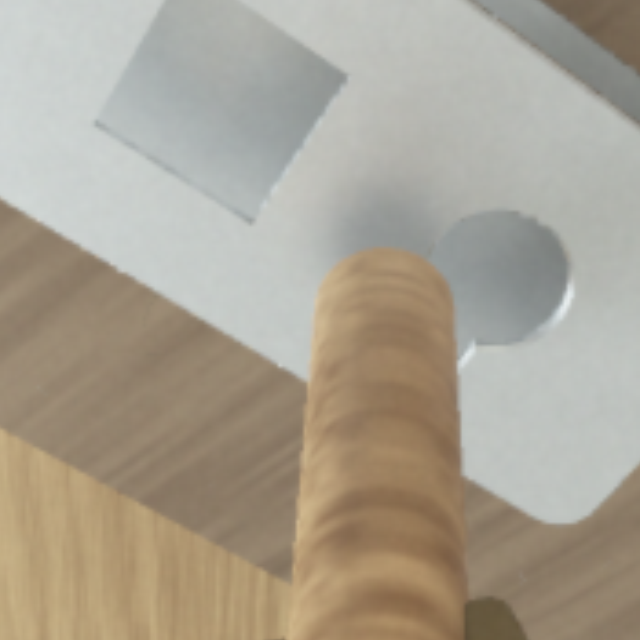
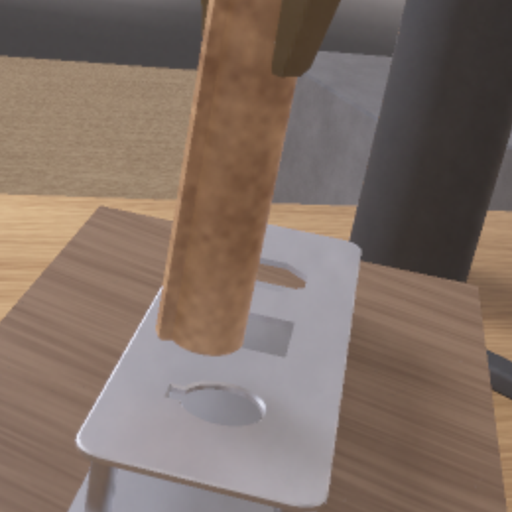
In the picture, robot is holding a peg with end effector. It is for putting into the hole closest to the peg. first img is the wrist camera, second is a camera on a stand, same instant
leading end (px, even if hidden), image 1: [384, 309]
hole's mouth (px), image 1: [496, 283]
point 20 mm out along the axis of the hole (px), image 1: [505, 379]
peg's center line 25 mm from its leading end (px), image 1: [382, 439]
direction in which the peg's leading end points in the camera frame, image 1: [0.01, -0.68, 0.73]
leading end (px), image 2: [204, 340]
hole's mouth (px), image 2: [222, 402]
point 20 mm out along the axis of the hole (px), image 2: [241, 306]
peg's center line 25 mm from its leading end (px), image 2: [227, 219]
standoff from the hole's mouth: 7.0 mm
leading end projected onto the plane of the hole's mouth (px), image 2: [199, 371]
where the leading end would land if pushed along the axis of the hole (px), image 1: [384, 278]
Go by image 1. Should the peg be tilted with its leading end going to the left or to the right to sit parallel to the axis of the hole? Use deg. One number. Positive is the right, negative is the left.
0
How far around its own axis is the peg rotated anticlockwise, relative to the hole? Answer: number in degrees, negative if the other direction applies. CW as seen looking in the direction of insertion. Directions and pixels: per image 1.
21
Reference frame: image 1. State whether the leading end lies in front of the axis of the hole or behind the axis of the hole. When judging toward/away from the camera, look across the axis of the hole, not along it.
in front
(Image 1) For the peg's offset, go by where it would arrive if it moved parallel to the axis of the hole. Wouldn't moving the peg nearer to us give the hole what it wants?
No
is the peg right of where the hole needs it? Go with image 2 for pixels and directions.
no
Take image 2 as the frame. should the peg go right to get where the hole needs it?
yes
